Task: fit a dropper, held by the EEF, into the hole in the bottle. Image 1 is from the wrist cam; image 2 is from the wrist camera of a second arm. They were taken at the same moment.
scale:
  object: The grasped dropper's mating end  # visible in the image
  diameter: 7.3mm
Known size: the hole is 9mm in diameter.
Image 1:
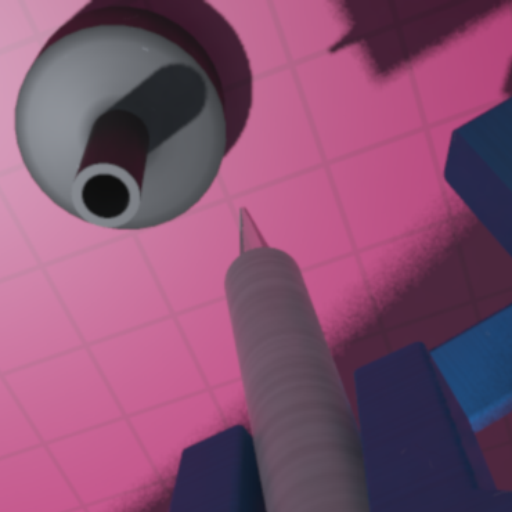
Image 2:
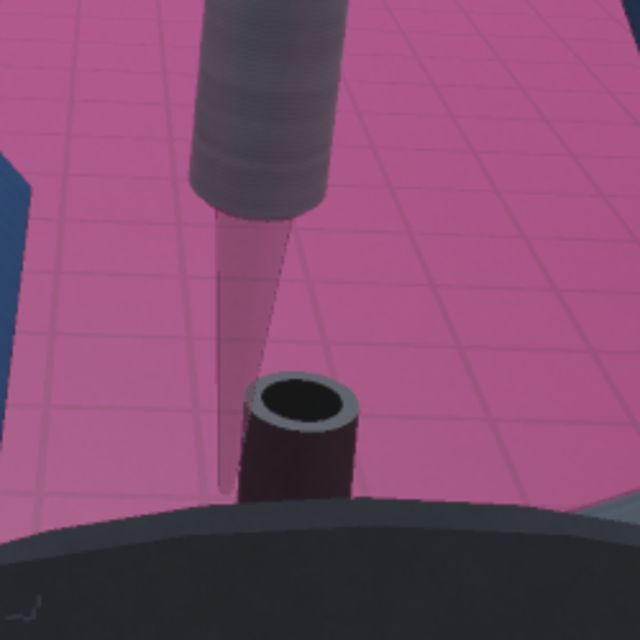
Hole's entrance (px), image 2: [301, 400]
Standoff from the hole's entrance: 4 mm
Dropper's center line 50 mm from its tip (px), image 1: [278, 337]
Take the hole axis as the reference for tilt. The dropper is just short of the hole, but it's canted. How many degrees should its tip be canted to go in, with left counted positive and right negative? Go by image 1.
-3.8°
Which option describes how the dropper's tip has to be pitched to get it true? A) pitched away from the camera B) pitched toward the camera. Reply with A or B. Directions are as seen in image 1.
B
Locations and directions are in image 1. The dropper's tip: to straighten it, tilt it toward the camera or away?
Toward, by 3.1°.
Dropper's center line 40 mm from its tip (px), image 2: [266, 99]
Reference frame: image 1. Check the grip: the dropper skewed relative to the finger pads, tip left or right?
Left
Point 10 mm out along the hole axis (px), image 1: [100, 218]
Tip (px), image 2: [225, 490]
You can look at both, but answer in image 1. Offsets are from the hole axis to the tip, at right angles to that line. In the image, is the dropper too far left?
No
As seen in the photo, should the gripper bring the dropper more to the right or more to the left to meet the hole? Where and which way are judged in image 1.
It should bring it more to the left.
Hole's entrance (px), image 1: [105, 196]
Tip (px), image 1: [243, 210]
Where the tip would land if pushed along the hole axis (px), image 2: [222, 526]
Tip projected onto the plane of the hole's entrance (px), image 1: [242, 202]
